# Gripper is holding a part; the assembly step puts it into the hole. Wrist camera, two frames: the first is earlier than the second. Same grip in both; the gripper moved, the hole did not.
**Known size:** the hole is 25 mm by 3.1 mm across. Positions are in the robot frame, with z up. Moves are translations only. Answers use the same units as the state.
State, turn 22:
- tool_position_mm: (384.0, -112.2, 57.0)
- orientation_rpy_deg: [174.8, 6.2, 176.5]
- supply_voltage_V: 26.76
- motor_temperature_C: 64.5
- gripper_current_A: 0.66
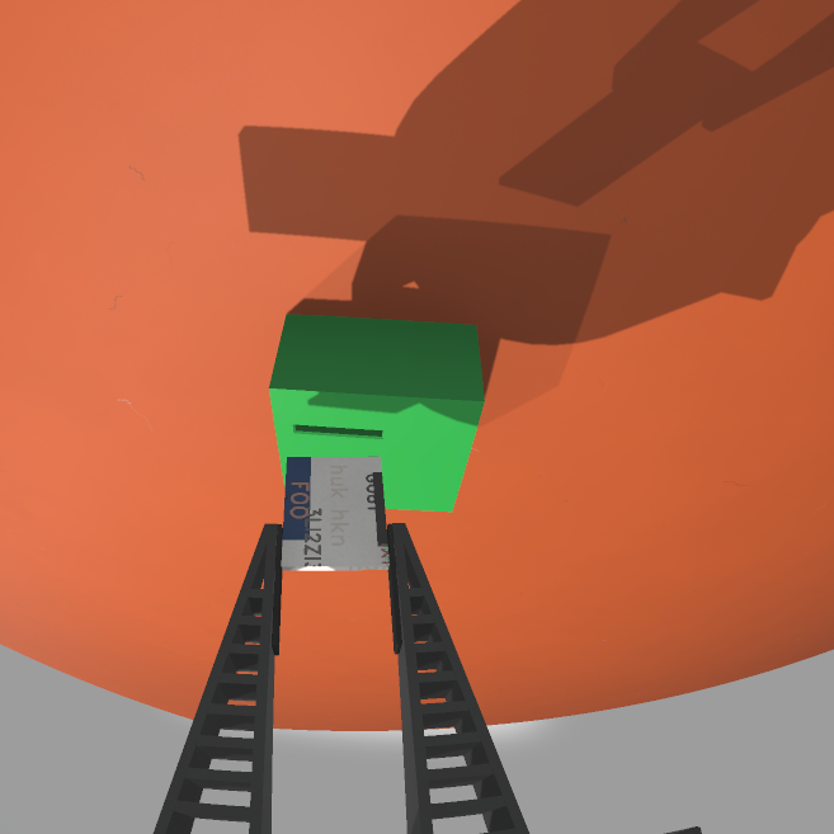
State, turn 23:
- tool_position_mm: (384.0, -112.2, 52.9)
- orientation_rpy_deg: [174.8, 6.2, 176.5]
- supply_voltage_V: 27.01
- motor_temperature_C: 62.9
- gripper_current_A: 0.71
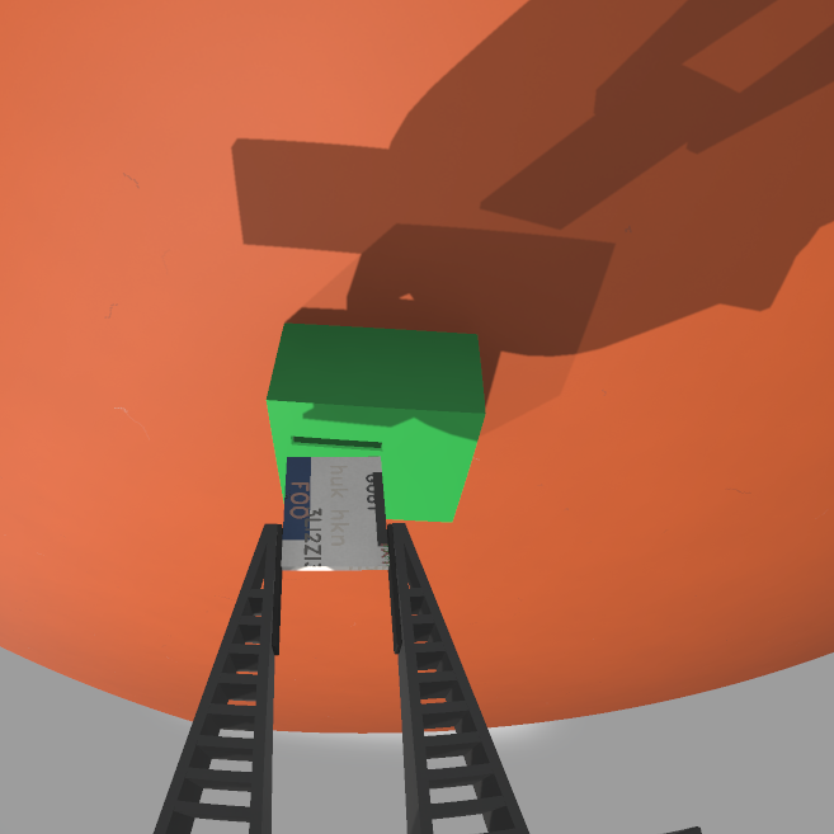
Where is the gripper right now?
(384.0, -112.2, 52.9)
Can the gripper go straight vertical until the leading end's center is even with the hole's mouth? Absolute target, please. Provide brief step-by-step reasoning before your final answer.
Now at (384.0, -112.2, 52.9)
Move by (0.0, 0.0, -11.0)
x: 384.0 + 0.0 = 384.0
y: -112.2 + 0.0 = -112.2
z: 52.9 - 11.0 = 41.9
Answer: (384.0, -112.2, 41.9)
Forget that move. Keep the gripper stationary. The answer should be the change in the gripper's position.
(0.0, 0.0, 0.0)
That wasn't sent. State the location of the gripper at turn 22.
(384.0, -112.2, 57.0)
